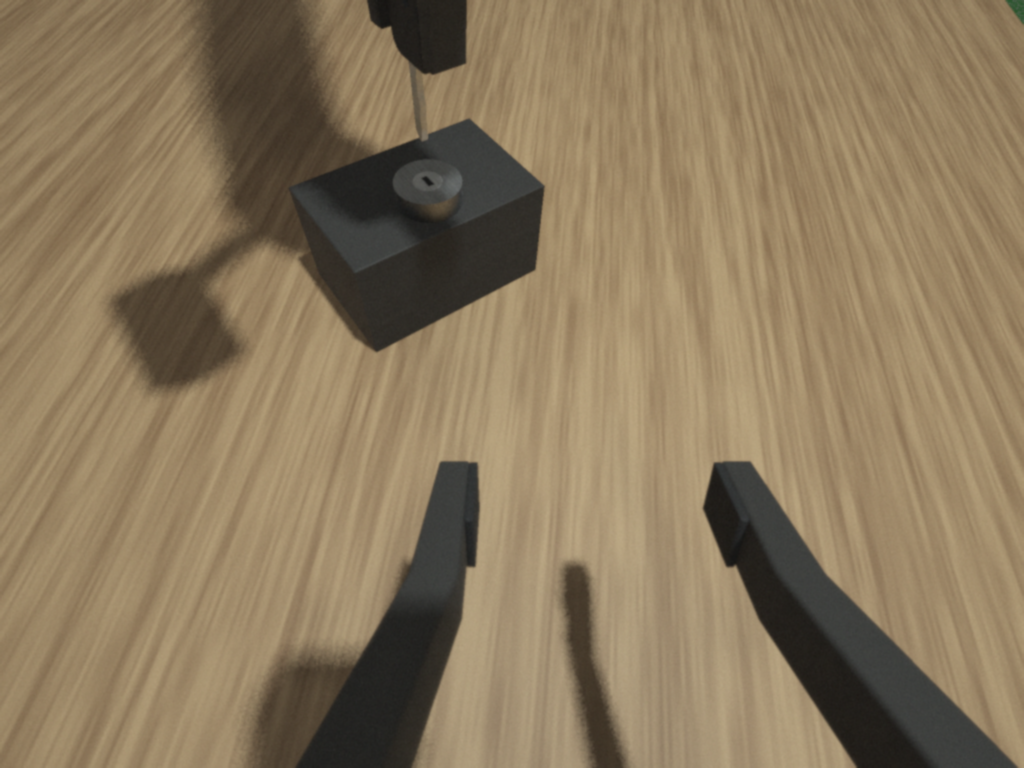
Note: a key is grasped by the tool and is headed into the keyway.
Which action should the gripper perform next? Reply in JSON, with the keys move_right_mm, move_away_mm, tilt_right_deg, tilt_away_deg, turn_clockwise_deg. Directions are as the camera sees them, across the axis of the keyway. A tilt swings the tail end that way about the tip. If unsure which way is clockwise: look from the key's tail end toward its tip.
{"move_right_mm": -0.1, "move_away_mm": -0.1, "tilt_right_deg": 0, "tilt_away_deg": 0, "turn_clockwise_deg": 0}
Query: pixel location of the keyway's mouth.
(427, 181)
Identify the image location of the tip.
(423, 138)
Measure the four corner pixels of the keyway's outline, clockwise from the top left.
(420, 178), (426, 175), (434, 184), (429, 186)
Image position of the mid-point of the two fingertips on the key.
(416, 40)
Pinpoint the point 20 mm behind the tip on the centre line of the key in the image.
(418, 87)
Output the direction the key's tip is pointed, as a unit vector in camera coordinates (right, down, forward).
[-0.04, 0.53, 0.84]
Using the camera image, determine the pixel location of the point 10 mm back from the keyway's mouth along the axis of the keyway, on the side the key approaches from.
(425, 159)
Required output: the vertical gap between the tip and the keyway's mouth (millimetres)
19.1 mm
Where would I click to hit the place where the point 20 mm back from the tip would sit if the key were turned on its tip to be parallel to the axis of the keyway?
(418, 87)
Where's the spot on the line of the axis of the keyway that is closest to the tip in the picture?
(423, 139)
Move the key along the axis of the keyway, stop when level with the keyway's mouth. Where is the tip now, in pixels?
(427, 181)
